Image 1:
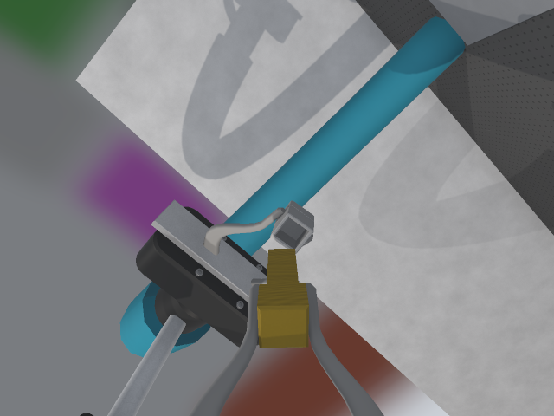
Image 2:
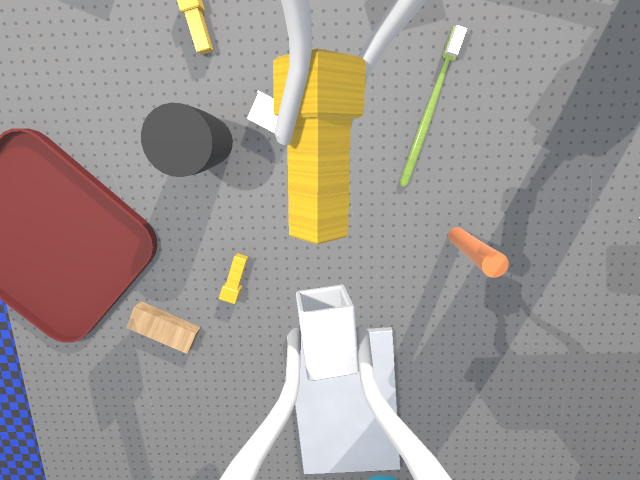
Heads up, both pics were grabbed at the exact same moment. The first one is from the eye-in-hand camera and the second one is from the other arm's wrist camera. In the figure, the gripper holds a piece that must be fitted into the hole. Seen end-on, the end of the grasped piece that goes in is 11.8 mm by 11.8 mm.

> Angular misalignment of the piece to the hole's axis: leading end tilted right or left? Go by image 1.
left
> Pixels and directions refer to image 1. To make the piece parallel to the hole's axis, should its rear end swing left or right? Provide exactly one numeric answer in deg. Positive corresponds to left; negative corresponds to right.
7
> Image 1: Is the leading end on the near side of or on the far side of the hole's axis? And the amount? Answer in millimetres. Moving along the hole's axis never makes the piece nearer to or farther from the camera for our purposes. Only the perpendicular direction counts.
far side, 4.3 mm
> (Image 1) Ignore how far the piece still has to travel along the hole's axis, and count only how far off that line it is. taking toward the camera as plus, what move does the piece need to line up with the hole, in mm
+4.3 mm
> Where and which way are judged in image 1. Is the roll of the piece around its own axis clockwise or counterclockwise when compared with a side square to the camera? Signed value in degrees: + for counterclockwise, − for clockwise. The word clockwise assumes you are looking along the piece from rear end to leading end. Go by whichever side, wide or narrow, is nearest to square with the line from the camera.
0
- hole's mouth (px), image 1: [291, 234]
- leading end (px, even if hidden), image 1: [282, 259]
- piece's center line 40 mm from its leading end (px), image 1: [283, 315]
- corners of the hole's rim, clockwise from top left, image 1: [289, 217], [309, 232], [294, 250], [274, 236]
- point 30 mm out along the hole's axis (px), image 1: [286, 260]
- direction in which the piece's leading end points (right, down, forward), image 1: [0.00, -0.33, 0.94]
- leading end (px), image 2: [318, 237]
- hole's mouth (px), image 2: [323, 298]
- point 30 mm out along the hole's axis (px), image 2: [313, 204]
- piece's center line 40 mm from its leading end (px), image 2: [319, 86]
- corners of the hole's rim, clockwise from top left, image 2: [301, 292], [339, 286], [347, 304], [305, 310]
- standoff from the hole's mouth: 21.5 mm
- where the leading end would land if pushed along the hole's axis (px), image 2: [325, 305]
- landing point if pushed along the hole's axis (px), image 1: [286, 241]
